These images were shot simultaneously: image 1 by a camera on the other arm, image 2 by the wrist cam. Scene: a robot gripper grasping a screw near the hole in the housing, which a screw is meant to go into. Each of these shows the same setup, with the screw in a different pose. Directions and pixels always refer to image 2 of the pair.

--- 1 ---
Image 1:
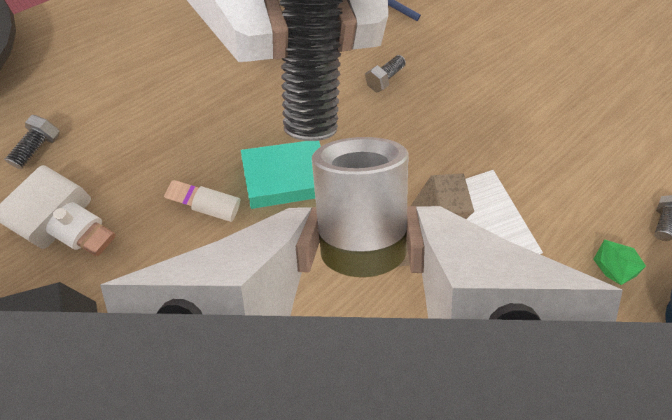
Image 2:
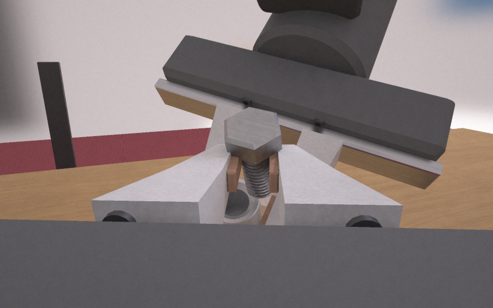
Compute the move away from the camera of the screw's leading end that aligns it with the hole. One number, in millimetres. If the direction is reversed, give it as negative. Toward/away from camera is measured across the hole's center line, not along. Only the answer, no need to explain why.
0
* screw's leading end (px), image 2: (260, 187)

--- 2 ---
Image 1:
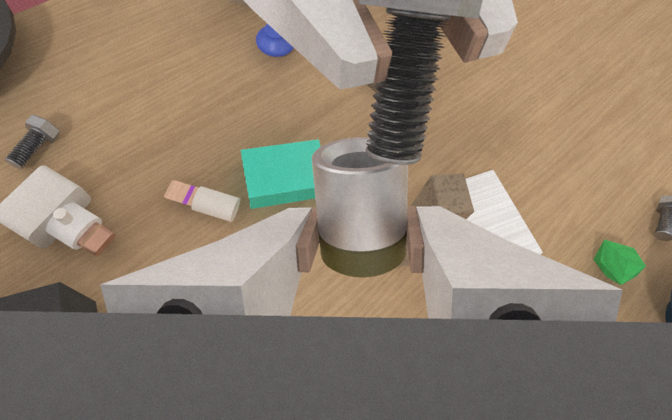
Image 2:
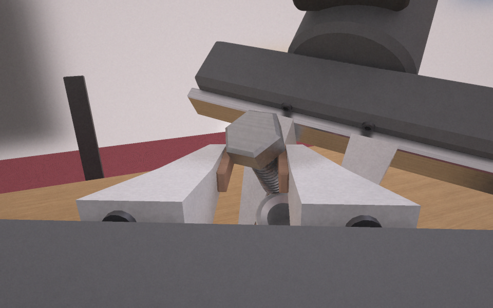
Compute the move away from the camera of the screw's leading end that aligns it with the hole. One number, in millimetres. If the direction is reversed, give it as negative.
-11
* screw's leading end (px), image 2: (276, 182)
